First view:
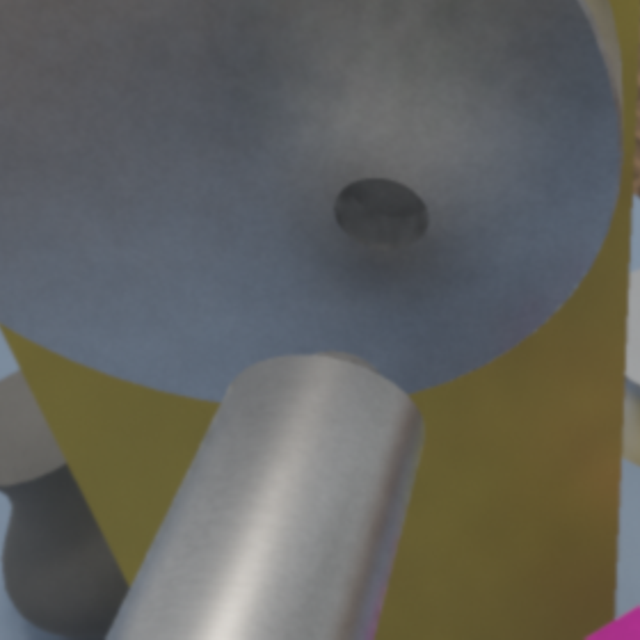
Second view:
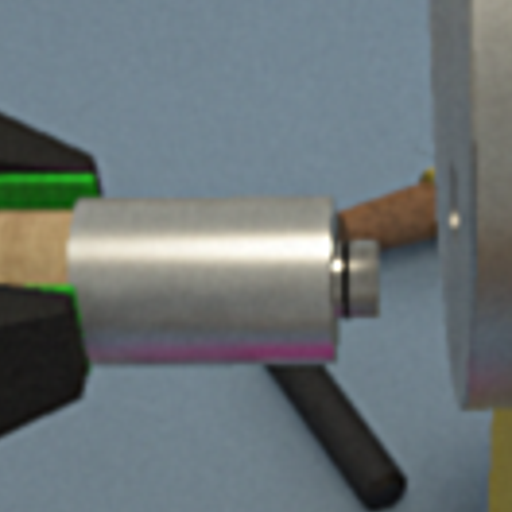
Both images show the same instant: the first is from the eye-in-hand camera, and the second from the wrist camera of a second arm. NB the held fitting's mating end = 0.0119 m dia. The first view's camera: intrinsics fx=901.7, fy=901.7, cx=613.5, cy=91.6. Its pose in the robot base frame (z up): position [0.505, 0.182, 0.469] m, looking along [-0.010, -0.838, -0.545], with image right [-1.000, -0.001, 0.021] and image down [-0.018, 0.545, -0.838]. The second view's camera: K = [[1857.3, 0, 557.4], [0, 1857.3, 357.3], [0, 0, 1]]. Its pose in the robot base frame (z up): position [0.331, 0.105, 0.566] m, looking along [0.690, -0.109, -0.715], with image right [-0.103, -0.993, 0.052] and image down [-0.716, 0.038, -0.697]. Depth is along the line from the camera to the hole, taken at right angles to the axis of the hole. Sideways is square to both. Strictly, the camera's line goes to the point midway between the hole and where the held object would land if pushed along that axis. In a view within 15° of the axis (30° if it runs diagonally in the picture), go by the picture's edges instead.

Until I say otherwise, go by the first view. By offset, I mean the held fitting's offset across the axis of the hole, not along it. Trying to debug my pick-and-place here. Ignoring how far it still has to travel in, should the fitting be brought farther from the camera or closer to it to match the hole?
Closer

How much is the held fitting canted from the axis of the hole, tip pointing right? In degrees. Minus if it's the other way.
2

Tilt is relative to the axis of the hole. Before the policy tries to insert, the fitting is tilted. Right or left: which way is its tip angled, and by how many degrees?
Right, 2 degrees
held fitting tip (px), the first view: (341, 379)
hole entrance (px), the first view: (381, 214)
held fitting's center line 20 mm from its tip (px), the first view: (290, 518)
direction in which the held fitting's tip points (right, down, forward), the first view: [0.05, -0.56, 0.83]
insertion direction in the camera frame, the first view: [0.00, -0.54, 0.84]
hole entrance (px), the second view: (454, 203)
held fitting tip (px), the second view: (378, 279)
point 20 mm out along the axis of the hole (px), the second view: (315, 207)
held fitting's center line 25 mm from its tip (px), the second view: (214, 281)
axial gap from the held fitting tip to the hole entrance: 11.1 mm
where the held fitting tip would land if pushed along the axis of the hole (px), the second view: (450, 277)
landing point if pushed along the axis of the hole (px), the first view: (361, 317)
